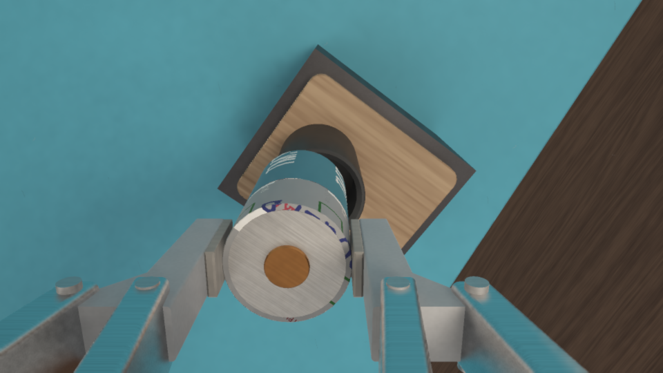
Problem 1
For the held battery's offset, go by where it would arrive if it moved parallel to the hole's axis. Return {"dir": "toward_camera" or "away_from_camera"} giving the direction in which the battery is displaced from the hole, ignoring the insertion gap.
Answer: {"dir": "toward_camera"}
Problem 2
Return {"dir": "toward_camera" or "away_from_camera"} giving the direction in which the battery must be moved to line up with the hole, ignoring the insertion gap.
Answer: {"dir": "away_from_camera"}
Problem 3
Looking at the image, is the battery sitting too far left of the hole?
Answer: Yes
